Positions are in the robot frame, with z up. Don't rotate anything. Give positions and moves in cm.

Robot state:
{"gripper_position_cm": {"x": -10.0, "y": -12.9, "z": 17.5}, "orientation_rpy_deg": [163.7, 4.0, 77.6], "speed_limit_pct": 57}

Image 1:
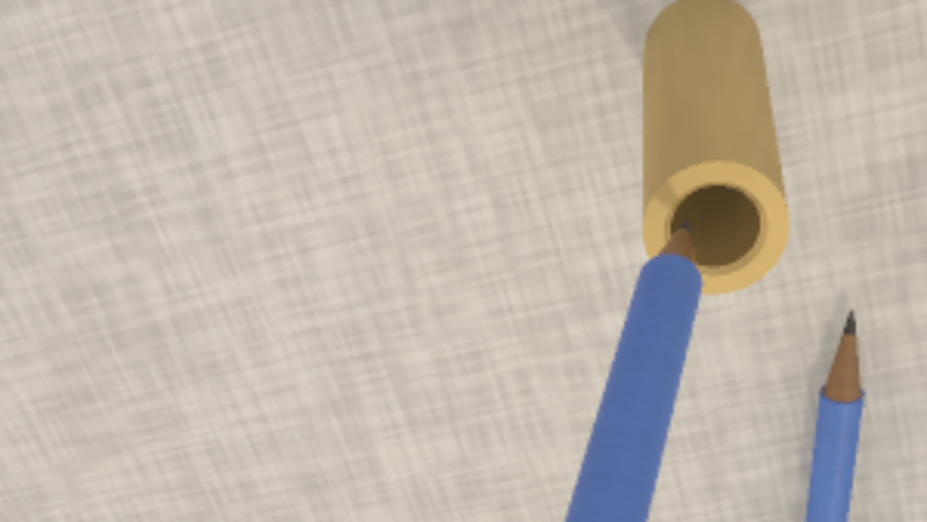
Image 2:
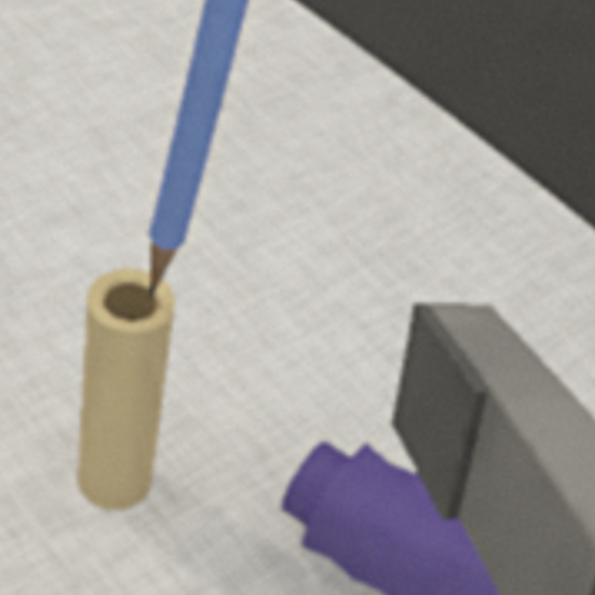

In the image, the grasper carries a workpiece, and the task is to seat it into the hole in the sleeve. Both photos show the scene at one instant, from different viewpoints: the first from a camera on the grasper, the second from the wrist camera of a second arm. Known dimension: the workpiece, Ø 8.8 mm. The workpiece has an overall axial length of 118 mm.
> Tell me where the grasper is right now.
{"x": -10.0, "y": -12.9, "z": 17.5}
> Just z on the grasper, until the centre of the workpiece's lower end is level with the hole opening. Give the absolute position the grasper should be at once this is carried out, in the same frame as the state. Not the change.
{"x": -10.0, "y": -12.9, "z": 17.3}
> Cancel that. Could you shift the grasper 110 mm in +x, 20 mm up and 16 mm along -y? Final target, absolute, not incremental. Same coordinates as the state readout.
{"x": 1.0, "y": -14.5, "z": 19.5}
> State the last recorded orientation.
[163.7, 4.0, 77.6]
